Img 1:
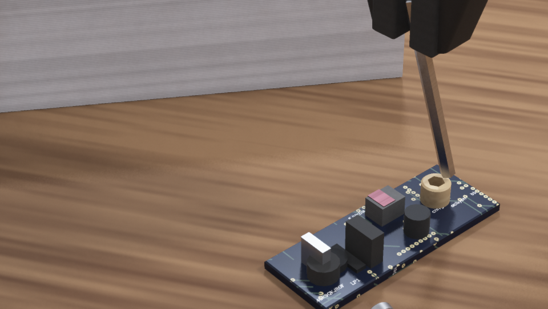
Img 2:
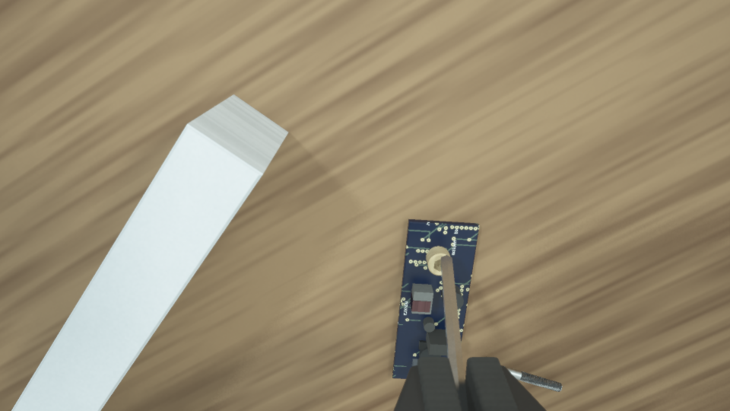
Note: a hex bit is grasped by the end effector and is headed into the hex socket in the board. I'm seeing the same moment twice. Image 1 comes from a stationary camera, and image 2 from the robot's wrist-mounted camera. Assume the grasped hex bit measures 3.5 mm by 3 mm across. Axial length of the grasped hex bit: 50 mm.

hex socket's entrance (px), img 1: (436, 181)
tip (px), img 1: (448, 173)
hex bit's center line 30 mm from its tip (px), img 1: (427, 73)
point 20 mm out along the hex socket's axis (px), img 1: (442, 108)
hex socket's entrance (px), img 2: (440, 265)
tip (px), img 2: (446, 259)
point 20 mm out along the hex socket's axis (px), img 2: (452, 302)
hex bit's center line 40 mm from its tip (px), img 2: (457, 380)
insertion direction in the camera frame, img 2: [0.00, -0.35, 0.94]
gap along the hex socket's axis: 1.5 mm
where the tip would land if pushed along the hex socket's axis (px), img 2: (445, 257)
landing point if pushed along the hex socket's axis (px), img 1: (447, 179)
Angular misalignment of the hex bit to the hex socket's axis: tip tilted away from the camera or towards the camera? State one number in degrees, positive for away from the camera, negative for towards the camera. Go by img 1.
8
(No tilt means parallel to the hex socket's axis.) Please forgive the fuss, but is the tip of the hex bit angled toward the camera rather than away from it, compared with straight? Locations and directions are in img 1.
No
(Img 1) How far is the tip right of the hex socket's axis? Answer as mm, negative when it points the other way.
2.5
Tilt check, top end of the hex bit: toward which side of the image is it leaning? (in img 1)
Left
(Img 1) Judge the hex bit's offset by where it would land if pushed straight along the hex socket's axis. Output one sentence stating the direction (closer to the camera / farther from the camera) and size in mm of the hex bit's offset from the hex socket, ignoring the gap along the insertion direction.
The hex bit is 1.2 mm farther from the camera.
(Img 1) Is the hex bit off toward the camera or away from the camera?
away from the camera
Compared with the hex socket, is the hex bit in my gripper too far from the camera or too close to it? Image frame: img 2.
It's too close to the camera.
